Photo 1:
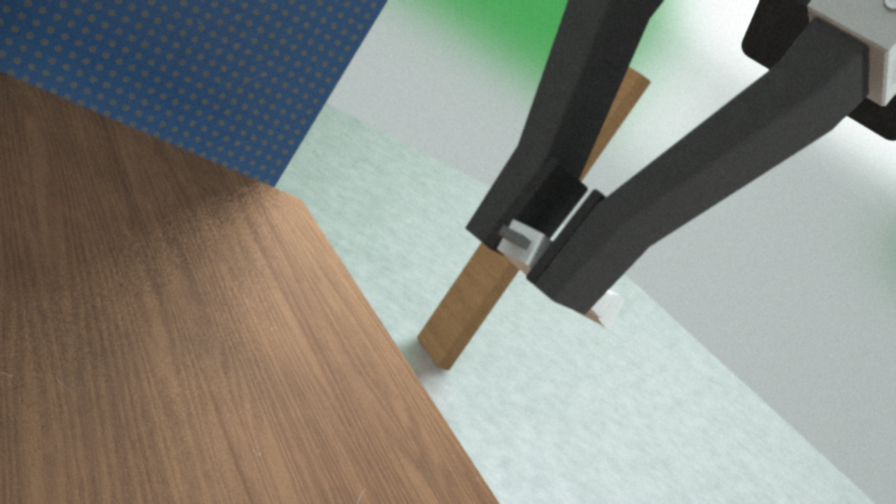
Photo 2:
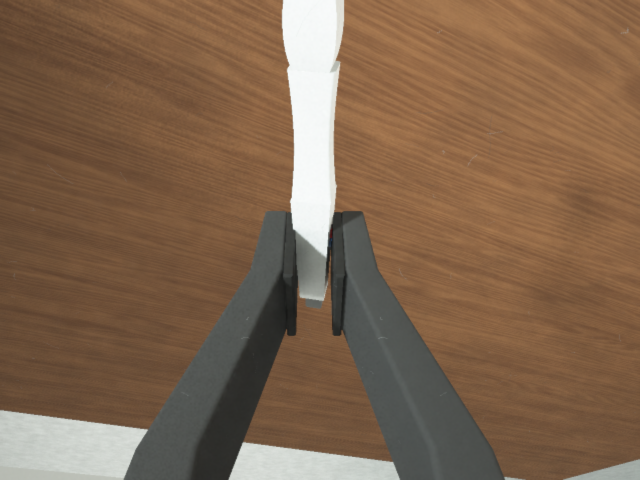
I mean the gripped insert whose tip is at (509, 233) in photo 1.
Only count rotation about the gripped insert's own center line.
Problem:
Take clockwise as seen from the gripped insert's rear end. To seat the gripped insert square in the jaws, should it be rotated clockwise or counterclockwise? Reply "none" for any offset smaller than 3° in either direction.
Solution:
Counterclockwise
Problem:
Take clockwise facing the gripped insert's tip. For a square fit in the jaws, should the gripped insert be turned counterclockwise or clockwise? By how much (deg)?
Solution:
11.3° clockwise
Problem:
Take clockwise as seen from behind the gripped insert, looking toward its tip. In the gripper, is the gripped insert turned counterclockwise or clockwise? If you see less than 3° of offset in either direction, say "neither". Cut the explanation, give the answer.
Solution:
Clockwise
